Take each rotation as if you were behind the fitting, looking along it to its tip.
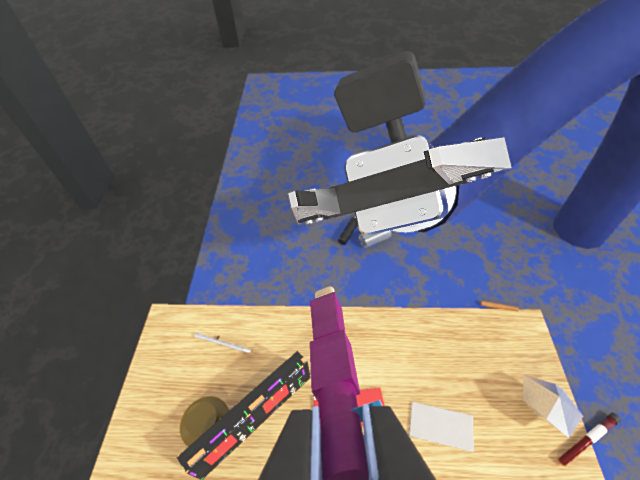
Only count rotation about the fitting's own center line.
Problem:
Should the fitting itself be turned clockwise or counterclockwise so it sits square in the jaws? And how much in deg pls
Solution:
19 deg clockwise
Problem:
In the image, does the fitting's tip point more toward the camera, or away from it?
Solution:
away
